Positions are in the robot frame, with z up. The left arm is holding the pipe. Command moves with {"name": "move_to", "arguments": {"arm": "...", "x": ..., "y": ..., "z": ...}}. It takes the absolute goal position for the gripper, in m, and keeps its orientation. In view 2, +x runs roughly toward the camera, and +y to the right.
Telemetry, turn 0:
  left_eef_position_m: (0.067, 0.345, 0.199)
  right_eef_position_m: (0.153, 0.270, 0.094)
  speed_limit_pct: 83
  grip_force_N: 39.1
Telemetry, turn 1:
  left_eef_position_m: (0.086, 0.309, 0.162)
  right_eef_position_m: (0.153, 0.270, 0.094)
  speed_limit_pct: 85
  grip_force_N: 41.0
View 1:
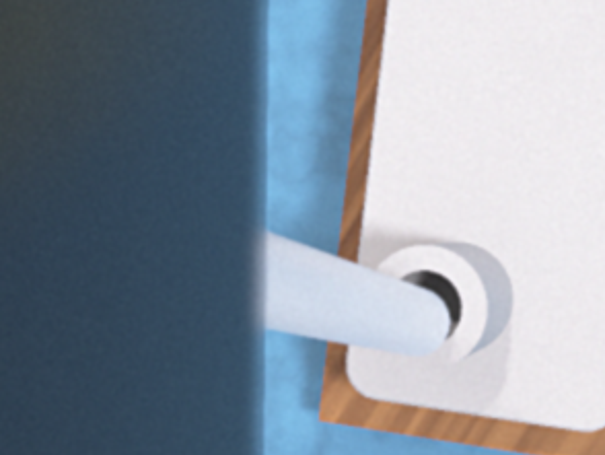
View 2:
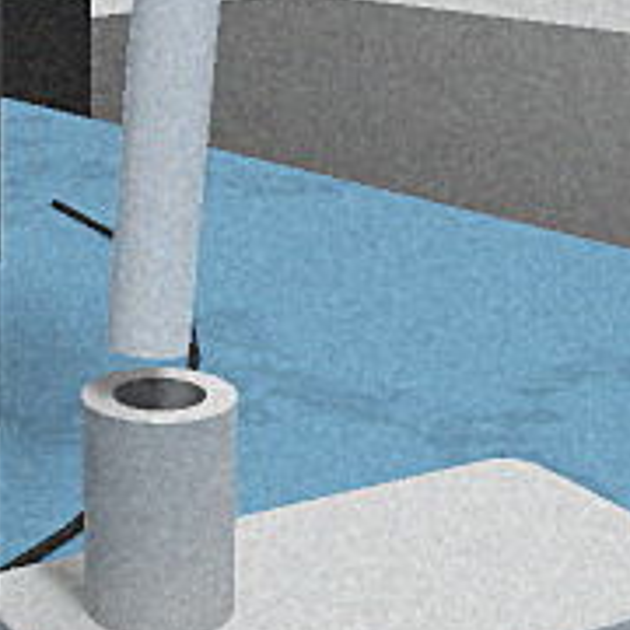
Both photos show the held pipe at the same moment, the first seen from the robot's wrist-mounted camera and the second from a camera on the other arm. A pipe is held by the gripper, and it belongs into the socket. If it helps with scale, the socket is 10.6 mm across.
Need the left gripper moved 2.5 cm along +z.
{"name": "move_to", "arguments": {"arm": "left", "x": 0.086, "y": 0.309, "z": 0.187}}

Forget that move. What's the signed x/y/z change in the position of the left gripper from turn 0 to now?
(0.019, -0.036, -0.037)
